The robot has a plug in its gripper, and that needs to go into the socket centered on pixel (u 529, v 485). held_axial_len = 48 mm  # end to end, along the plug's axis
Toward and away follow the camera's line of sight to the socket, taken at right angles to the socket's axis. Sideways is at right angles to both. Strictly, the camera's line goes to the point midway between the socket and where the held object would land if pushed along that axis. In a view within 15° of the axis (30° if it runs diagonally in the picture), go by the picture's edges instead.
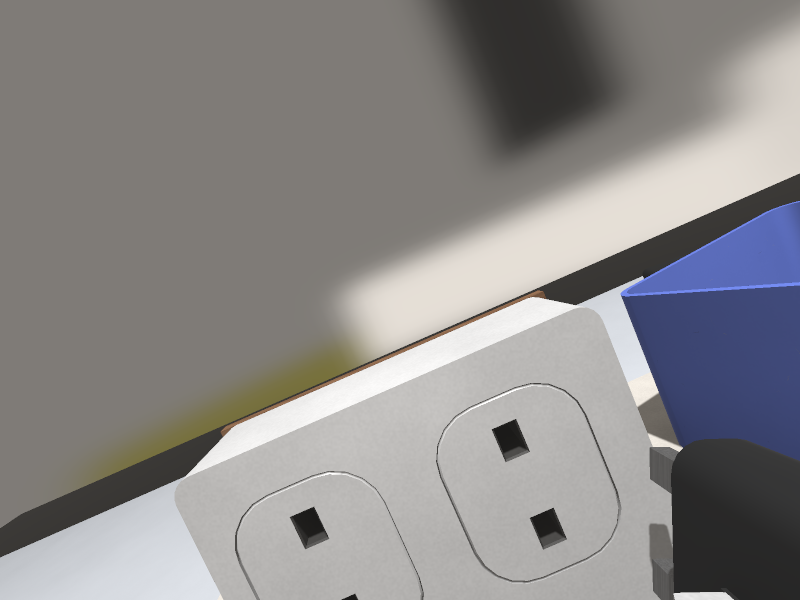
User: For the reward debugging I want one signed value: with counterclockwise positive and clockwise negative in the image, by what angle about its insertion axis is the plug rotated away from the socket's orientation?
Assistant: -22°
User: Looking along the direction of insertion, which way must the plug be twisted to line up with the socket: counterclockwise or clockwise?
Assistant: counterclockwise
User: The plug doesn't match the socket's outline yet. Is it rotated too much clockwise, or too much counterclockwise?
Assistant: It's rotated too much clockwise.
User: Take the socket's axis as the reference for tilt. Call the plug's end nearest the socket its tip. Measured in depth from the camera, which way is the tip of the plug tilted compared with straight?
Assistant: Away from the camera
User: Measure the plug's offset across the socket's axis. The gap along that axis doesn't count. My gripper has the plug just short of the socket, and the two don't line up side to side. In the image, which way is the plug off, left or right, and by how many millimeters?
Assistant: Right, 16 mm
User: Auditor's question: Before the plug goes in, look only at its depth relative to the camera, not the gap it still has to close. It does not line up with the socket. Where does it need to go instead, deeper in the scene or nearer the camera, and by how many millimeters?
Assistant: Nearer the camera, 16 mm
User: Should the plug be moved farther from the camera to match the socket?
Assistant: No
